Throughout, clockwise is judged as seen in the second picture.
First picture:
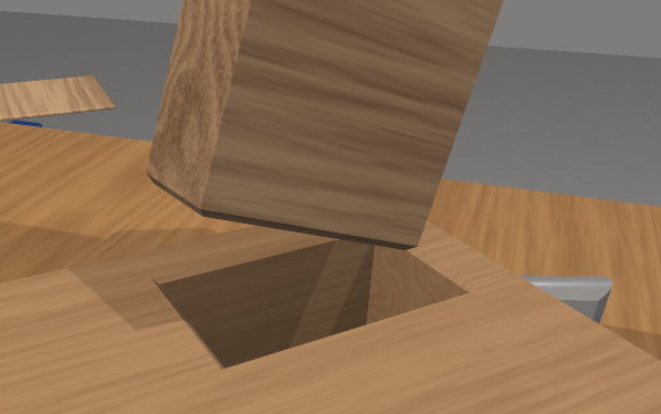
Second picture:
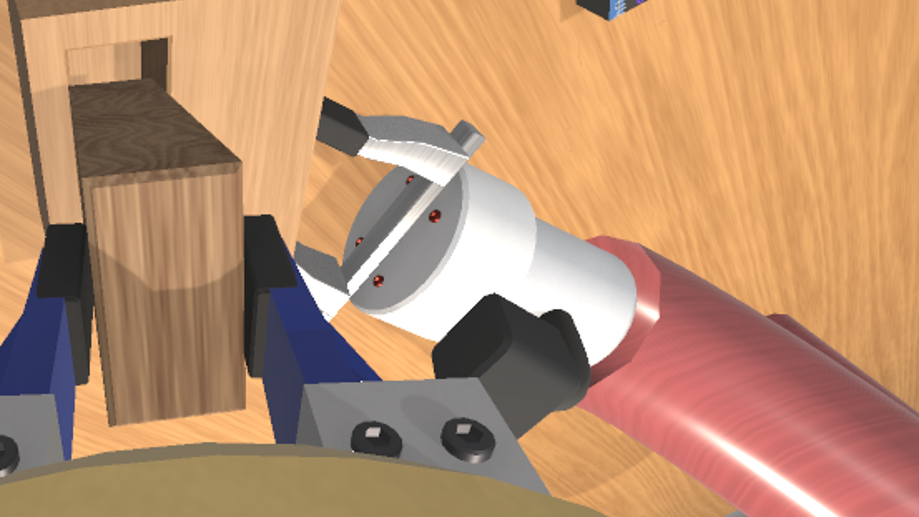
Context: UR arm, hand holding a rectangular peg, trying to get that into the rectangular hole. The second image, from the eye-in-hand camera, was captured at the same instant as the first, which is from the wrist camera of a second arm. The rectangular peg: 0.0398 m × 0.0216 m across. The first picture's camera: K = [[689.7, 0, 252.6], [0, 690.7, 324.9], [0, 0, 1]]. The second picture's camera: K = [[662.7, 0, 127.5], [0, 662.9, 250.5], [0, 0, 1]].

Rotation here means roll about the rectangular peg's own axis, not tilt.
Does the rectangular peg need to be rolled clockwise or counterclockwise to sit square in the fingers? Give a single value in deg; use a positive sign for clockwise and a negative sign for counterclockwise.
1.8
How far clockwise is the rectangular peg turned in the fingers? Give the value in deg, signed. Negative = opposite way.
-1.8
